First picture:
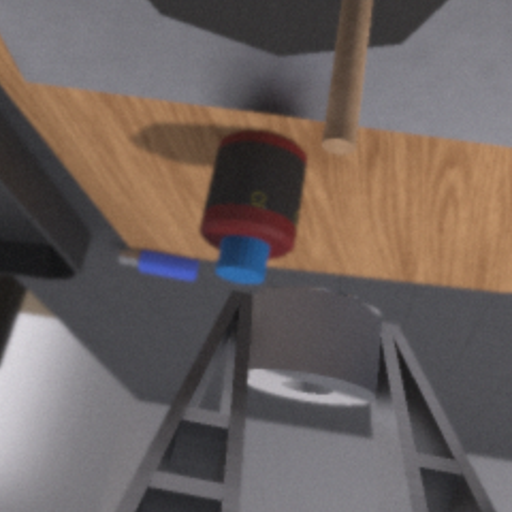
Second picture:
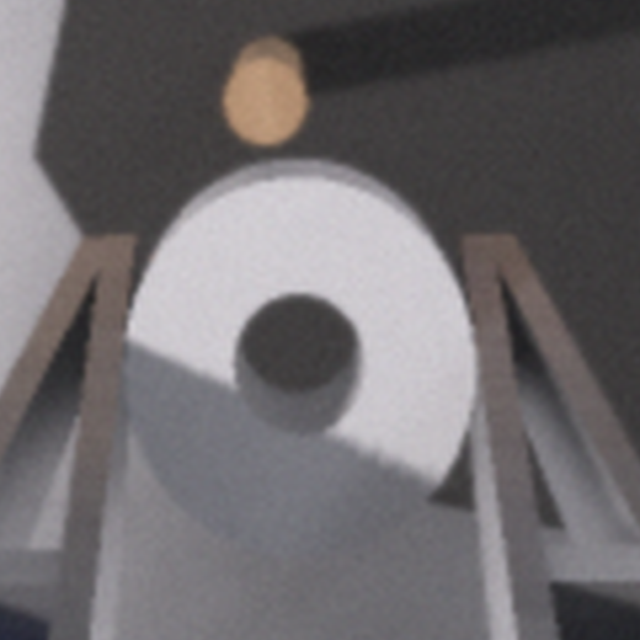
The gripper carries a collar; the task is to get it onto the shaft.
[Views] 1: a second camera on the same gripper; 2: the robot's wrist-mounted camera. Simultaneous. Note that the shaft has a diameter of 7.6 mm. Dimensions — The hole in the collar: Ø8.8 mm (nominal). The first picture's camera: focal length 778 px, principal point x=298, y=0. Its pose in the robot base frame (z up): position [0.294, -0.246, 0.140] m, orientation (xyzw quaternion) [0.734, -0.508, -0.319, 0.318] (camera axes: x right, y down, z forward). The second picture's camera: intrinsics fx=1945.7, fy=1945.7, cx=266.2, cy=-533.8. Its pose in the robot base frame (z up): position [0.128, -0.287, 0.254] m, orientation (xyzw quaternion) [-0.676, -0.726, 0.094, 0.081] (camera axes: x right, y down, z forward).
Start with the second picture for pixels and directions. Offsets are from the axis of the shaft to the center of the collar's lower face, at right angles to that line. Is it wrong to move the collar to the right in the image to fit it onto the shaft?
Yes
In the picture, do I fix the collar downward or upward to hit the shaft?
Fix it upward in the picture.
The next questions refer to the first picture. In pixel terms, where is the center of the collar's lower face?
x=317, y=307
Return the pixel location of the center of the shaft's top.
x=338, y=146
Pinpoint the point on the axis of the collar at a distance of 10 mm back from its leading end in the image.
x=309, y=367
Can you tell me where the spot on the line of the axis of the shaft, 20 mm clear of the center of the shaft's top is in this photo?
x=327, y=233
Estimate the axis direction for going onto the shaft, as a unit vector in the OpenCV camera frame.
[0.15, -0.79, 0.59]
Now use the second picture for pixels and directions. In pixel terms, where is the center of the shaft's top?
x=265, y=101
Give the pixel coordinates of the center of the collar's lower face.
x=298, y=327
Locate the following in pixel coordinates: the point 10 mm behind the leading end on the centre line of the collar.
x=298, y=354
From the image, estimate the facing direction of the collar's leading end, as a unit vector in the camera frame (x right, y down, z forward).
[0.01, 0.24, 0.97]
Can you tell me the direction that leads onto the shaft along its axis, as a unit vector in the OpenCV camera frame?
[0.01, 0.24, 0.97]
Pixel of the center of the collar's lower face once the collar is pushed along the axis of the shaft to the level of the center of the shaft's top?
x=295, y=250
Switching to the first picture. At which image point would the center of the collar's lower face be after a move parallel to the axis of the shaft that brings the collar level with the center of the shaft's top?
x=341, y=118
